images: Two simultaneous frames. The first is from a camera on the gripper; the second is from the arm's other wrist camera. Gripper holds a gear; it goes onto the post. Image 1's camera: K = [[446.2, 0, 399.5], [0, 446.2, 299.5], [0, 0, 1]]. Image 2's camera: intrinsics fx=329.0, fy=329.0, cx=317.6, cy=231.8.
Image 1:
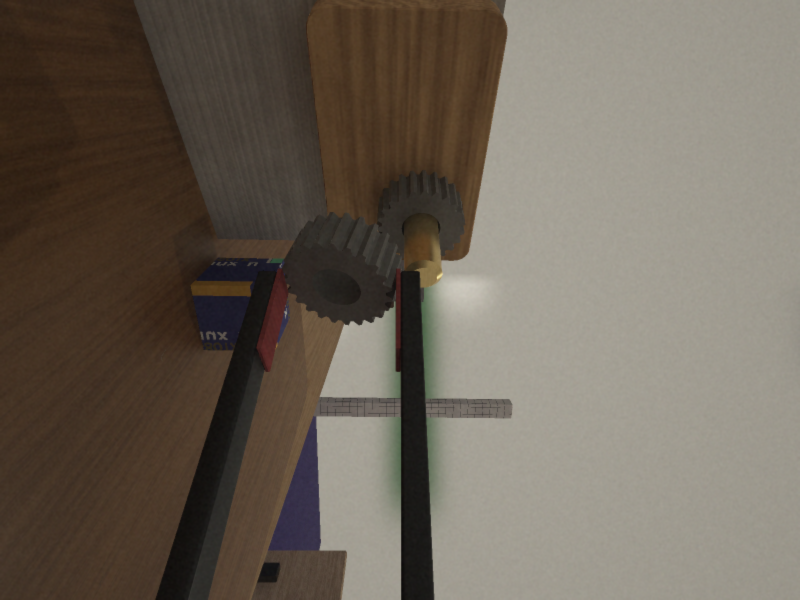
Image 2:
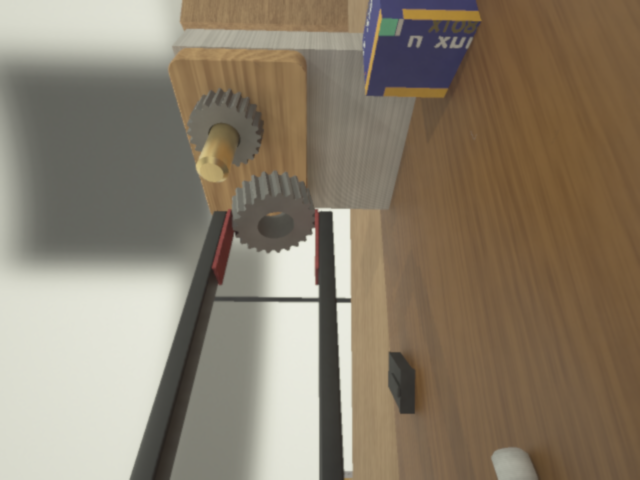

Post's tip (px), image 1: (423, 278)
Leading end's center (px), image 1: (349, 256)
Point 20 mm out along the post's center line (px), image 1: (425, 323)
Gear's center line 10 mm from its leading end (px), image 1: (340, 278)
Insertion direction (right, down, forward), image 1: [0.00, -0.73, 0.68]
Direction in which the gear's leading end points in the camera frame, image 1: [0.21, -0.72, 0.66]
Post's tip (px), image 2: (211, 172)
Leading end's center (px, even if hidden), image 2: (272, 203)
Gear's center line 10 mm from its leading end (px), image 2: (275, 219)
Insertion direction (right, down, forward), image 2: [0.00, -0.73, 0.68]
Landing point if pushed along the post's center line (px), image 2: (273, 197)
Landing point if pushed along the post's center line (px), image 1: (350, 248)

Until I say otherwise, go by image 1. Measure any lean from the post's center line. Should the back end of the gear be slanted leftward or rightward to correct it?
It should be slanted rightward.

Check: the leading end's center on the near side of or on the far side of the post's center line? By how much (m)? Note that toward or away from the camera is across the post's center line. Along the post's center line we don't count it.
0.012 m to the near side

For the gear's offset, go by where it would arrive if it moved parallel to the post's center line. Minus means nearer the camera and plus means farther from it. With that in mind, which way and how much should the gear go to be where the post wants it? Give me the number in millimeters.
+12 mm

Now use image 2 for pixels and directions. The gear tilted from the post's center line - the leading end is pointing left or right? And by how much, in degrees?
11° left

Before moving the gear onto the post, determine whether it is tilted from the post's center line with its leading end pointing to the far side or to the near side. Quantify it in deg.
4° to the far side

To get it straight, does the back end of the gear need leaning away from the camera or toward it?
Away from the camera
